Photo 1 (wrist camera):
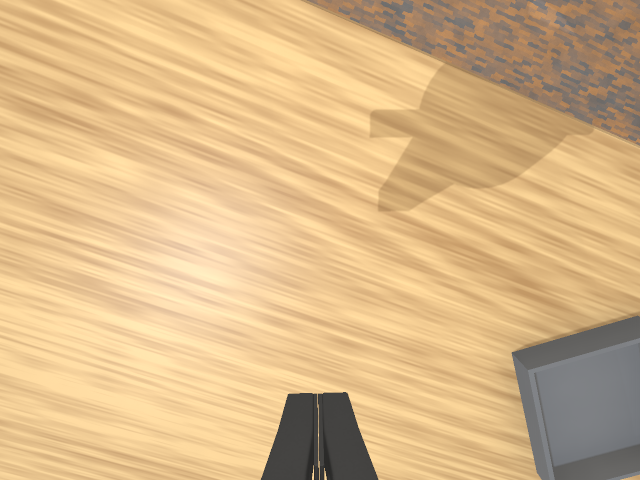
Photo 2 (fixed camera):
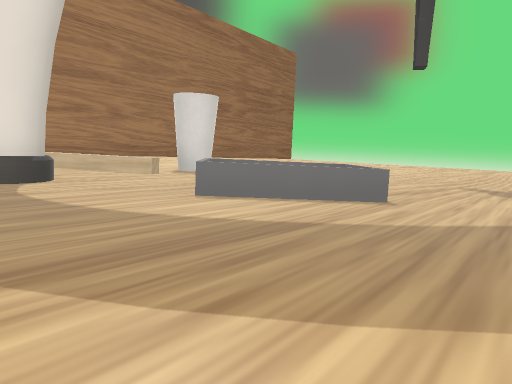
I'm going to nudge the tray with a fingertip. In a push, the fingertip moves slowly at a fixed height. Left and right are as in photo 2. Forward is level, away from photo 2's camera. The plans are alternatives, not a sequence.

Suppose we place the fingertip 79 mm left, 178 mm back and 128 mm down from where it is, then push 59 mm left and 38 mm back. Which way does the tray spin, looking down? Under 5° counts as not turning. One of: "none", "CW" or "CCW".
CW

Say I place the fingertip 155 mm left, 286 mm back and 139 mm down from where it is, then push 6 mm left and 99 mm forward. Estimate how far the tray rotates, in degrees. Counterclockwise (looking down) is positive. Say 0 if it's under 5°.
23

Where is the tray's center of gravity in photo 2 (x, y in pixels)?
[283, 182]

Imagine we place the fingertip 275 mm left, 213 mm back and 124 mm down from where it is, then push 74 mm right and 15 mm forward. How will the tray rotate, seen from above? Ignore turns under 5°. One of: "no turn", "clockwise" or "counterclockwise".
no turn

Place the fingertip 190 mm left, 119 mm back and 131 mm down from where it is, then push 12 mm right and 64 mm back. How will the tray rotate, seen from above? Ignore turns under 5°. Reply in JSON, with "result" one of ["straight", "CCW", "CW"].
{"result": "straight"}

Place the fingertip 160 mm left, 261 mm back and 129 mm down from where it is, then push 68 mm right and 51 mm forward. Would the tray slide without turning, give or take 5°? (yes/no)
no

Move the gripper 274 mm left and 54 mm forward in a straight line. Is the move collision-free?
Yes.

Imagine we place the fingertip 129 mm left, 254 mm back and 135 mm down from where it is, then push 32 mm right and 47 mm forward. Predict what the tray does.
It slides, and turns counterclockwise by about 25° (seen from above).
